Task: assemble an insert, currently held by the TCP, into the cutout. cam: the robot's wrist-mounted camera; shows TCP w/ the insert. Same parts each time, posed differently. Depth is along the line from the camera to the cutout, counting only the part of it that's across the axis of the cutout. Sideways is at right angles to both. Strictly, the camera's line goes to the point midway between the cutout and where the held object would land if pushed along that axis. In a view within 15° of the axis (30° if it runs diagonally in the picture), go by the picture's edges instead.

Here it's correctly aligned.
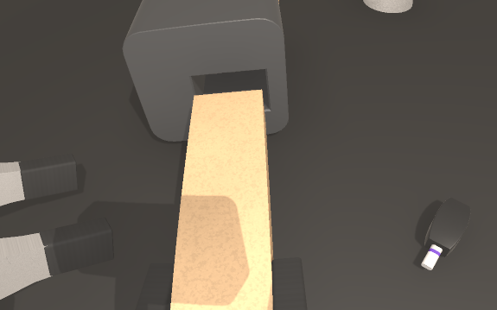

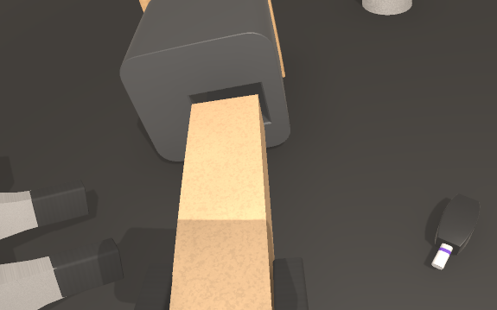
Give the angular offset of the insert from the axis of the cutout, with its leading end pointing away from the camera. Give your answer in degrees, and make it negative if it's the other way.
0

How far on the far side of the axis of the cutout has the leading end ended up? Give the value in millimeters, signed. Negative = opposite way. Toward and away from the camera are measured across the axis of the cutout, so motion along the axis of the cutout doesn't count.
-3
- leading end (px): [229, 116]

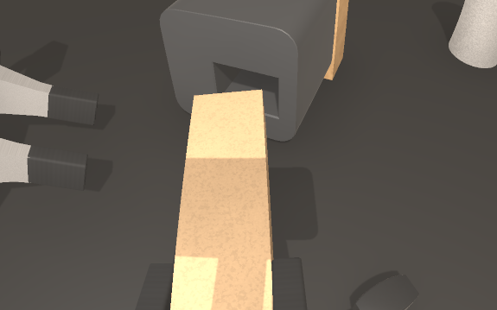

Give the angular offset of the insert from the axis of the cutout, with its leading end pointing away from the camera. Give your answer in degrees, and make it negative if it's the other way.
14

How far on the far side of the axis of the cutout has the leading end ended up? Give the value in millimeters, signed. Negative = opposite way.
-4
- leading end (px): [230, 109]

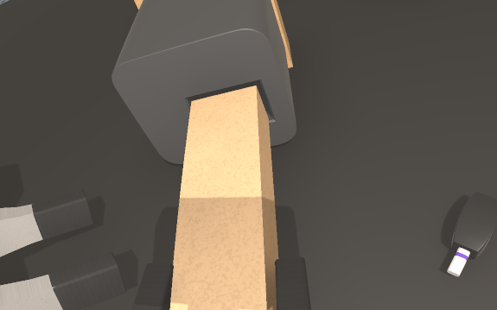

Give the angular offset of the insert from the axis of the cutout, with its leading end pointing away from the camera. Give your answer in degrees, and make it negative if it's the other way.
0

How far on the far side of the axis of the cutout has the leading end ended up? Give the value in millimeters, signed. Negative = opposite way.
0
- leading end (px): [230, 109]

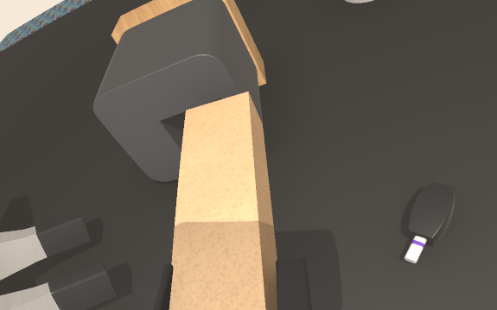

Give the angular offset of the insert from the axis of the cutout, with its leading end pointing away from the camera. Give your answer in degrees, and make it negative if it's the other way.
0

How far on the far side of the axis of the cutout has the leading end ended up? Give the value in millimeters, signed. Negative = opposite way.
-17
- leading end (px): [224, 117]

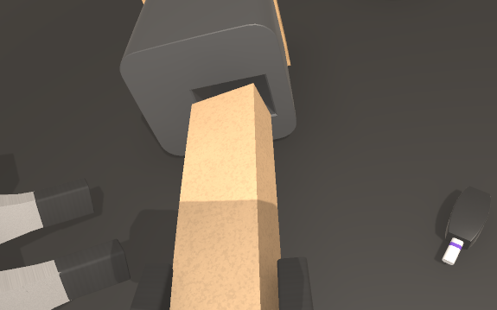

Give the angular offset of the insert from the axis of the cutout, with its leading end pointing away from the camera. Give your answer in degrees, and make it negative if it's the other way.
0

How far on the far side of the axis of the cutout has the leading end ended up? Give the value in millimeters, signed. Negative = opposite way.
-2
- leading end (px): [231, 109]

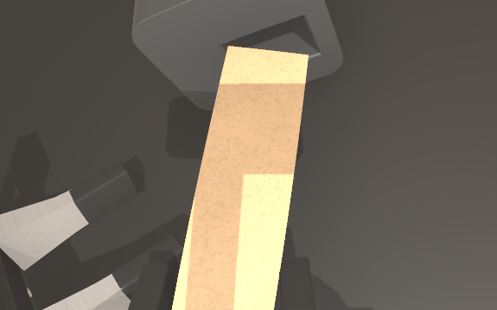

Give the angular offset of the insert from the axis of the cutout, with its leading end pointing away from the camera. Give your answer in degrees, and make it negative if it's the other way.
-5

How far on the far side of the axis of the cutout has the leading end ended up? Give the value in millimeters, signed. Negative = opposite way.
-1
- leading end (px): [268, 64]

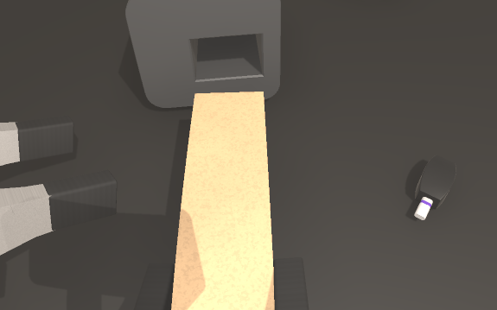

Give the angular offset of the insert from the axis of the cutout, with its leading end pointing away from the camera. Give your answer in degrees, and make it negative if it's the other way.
0

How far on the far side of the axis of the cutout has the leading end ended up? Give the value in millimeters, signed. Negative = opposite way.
9
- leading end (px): [230, 109]
